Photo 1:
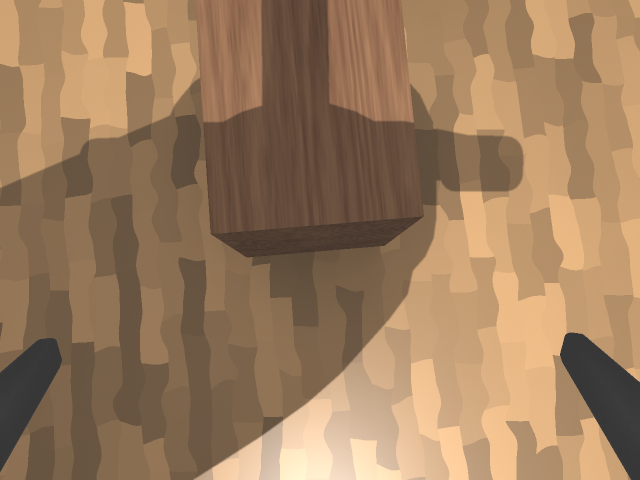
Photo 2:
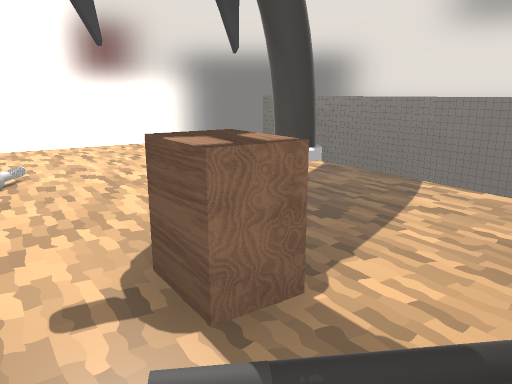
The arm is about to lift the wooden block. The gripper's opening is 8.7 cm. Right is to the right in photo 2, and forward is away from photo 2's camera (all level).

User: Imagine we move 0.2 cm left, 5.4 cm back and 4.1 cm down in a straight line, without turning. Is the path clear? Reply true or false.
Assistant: true
